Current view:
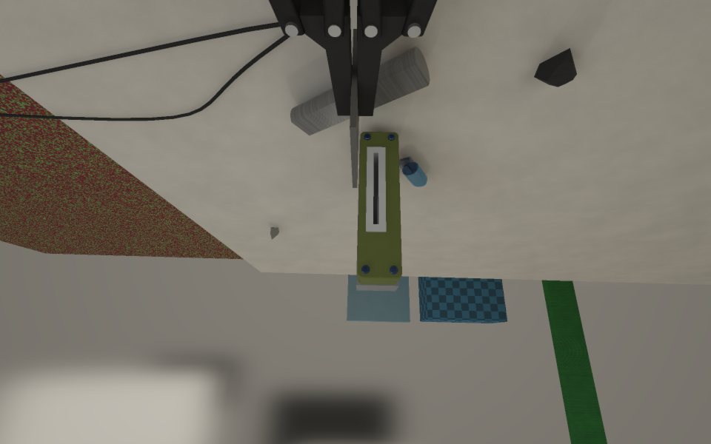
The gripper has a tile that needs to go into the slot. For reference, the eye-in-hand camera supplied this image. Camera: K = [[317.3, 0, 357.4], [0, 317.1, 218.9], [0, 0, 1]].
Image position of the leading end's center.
[356, 146]
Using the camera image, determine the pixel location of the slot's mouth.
[376, 187]
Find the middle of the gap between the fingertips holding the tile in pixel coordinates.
[355, 107]
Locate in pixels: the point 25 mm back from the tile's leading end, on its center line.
[355, 120]
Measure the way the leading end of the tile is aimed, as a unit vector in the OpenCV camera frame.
[0.01, 0.35, 0.94]
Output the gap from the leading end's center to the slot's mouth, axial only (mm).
39
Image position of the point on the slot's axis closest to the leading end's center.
[379, 157]
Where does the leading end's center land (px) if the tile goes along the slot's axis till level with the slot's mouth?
[356, 177]
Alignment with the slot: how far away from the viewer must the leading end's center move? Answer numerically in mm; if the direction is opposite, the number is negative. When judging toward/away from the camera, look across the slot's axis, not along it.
-7
